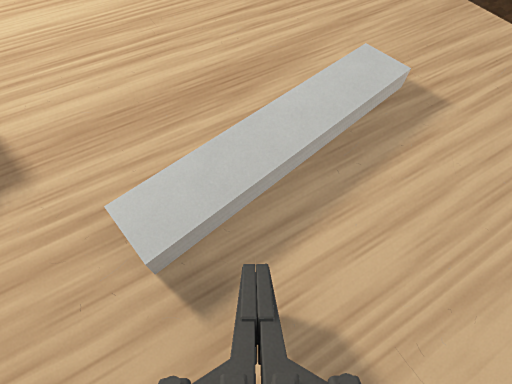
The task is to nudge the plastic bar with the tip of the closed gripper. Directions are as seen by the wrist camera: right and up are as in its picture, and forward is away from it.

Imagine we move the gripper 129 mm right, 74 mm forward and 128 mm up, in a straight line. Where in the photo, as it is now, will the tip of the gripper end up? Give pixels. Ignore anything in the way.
(441, 65)

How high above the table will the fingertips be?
16 mm

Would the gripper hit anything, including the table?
No
